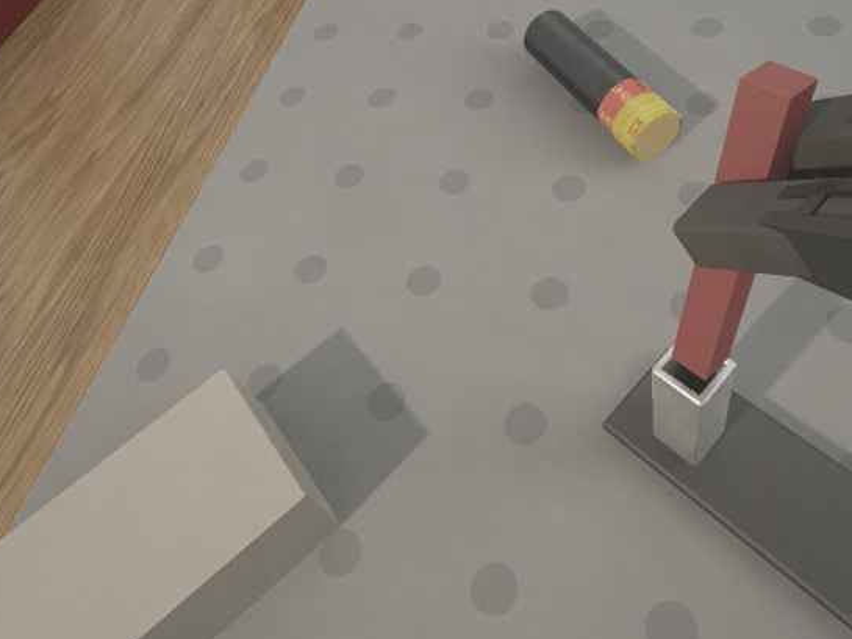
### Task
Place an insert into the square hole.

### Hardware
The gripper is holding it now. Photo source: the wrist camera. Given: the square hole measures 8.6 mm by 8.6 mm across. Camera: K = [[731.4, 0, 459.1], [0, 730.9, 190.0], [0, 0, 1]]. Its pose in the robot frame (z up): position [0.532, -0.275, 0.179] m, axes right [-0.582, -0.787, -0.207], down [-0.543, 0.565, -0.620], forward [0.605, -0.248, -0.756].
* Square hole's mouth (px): (693, 365)
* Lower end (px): (699, 358)
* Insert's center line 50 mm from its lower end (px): (760, 142)
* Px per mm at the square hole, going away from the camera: 4.7
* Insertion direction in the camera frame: [0.21, 0.62, 0.76]
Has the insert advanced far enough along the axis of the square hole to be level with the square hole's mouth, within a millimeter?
No
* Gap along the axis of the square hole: 5.1 mm
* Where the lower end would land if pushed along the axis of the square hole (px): (698, 370)
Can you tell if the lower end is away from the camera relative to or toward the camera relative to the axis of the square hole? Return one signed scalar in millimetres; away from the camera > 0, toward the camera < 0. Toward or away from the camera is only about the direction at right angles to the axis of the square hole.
-0.9
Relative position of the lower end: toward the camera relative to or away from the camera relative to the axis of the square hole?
Toward
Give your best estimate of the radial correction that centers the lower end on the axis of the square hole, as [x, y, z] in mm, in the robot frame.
[1.3, -0.1, 0.0]
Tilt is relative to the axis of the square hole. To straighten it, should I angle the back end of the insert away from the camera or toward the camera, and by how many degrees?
Toward the camera, 15 degrees
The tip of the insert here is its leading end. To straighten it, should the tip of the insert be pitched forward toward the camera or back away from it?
The tip should be pitched back away from the camera.
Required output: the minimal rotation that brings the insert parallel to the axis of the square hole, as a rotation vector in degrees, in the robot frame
[-16, -4, 0]
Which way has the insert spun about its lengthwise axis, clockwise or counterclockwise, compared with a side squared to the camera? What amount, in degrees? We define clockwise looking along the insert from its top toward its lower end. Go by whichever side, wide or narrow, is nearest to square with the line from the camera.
Clockwise, 22 degrees
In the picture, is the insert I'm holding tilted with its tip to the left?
Yes
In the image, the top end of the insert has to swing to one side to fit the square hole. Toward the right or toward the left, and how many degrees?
Toward the left, 7°
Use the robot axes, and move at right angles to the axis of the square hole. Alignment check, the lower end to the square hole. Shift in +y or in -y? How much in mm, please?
-y, 0.1 mm
